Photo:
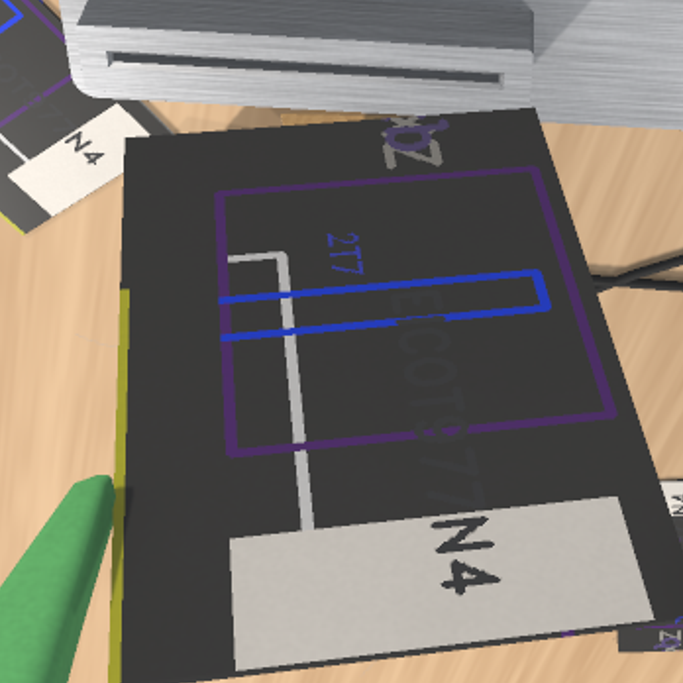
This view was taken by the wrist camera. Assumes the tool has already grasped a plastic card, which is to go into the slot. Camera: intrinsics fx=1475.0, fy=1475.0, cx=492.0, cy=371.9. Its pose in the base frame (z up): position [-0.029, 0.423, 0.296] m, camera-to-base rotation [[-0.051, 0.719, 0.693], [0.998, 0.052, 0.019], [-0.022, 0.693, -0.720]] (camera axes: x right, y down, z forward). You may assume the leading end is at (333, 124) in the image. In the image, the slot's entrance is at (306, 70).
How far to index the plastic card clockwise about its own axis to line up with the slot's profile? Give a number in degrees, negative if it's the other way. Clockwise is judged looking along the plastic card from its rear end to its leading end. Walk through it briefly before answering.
Across its leading end, its midline runs from (136, 138) to (524, 110)
Matched to the slot, that would run from (135, 133) to (524, 114)
So it's rolled about 2° counterclockwise
Answer: 2
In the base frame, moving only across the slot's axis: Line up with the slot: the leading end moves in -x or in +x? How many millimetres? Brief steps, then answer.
Move right ≈ -5.0 mm, along [0.19, 0.98, 0.00]
Move away from the camera ≈ 3.4 mm, along [0.98, -0.19, 0.00]
x: -5.0 × 0.19 + 3.4 × 0.98 = 2.4 mm
Answer: +x, 2.4 mm
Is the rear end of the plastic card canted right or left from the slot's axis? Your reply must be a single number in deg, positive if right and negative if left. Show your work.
Leading end at (333, 124)
50 mm back along its center line: (372, 382)
If it were straight, that would be at (287, 389)
The difference has a component of 82.1 px right
At about 9.33 px/mm, that's 82.1 / 9.33 = 8.8 mm
Its rear end leans asin(8.8 / 50) = 10° that way, so its leading end points left
Answer: 10
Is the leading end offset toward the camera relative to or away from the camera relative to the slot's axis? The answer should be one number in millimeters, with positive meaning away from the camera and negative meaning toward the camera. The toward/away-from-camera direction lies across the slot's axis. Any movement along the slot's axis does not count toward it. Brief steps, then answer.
Leading end at (333, 124), slot at (306, 70)
Gap along the axis ≈ 16.3 mm
Pushed straight in, it lands at (345, 57)
Its miss has a component of 20.9 px toward the camera
Scale that way ≈ 6.07 px/mm
Offset = 20.9 / 6.07 = 3.4 mm
Answer: -3.4
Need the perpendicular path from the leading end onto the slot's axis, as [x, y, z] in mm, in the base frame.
[2.5, -5.5, 0.0]
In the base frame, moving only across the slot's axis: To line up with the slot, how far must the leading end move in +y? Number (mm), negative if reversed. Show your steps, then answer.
Move right ≈ -5.0 mm, along [0.19, 0.98, 0.00]
Move away from the camera ≈ 3.4 mm, along [0.98, -0.19, 0.00]
y: -5.0 × 0.98 + 3.4 × -0.19 = -5.5 mm
Answer: -5.5
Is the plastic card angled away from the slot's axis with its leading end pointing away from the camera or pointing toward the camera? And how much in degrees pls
away, 3 degrees
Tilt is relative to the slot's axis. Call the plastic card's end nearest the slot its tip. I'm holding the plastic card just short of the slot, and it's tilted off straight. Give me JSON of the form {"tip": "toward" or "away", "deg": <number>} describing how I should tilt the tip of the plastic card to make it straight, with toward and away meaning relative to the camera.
{"tip": "toward", "deg": 3}
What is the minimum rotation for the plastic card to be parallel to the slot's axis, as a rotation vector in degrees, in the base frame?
[11, 1, 0]
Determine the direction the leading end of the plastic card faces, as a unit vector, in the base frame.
[0.02, -0.18, -0.98]
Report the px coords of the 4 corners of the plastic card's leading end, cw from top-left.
(135, 136), (524, 107), (524, 112), (136, 141)
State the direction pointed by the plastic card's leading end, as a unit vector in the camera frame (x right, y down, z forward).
[-0.16, -0.68, 0.72]
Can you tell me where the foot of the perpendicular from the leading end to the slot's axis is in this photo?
(292, 137)
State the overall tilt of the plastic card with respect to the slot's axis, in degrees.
11 degrees
